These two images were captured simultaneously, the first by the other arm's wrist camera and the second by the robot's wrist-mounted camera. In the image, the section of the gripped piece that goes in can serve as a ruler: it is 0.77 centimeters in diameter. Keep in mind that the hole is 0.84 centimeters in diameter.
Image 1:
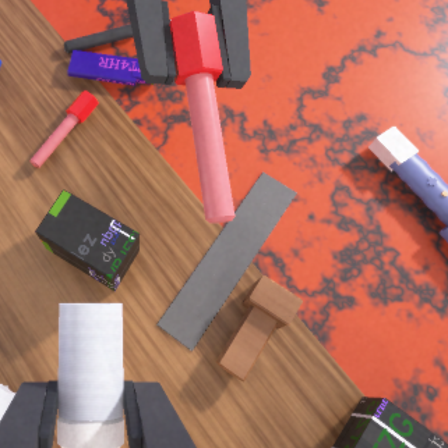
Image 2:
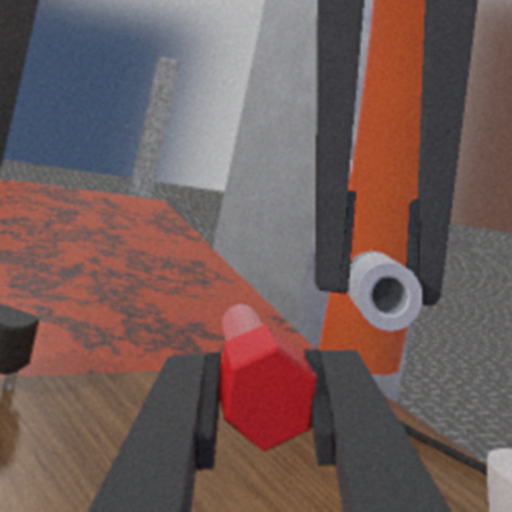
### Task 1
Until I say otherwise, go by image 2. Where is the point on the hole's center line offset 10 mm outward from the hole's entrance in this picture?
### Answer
(397, 302)
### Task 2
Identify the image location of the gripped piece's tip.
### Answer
(240, 322)
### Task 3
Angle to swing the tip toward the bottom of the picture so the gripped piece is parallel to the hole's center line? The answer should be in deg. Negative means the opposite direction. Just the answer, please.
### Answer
0
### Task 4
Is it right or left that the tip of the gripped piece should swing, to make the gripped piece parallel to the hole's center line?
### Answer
Right
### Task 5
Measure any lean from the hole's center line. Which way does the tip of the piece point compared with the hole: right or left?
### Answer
Left
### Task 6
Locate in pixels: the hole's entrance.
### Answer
(390, 296)
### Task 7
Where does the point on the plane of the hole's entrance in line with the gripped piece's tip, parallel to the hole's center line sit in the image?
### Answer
(242, 307)
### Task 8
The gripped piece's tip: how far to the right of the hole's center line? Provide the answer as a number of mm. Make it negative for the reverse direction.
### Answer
-35
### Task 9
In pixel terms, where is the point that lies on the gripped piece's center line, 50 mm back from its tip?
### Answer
(265, 384)
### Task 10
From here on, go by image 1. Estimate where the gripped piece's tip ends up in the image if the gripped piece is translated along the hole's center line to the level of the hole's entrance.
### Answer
(225, 303)
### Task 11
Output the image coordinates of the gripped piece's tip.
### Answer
(220, 221)
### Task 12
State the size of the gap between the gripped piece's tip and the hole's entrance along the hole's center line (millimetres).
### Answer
21 mm
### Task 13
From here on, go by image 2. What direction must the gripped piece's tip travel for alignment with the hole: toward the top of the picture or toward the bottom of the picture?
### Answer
Up
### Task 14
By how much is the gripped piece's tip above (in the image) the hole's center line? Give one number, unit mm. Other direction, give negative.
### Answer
-2
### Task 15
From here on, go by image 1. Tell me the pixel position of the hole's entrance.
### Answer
(90, 303)
